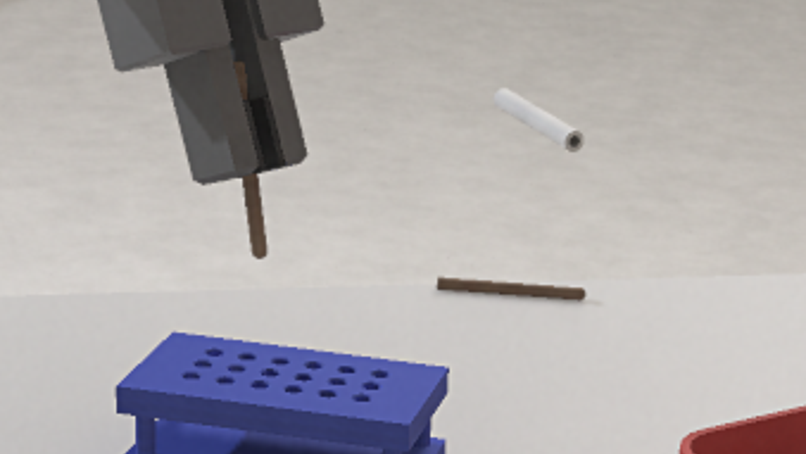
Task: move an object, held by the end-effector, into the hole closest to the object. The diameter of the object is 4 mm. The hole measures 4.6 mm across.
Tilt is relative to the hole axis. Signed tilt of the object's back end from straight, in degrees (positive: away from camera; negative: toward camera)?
+5°
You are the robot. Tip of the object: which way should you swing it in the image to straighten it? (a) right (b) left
b
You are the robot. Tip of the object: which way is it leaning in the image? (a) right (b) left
a
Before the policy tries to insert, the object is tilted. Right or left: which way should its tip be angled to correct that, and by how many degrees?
Left, 7 degrees
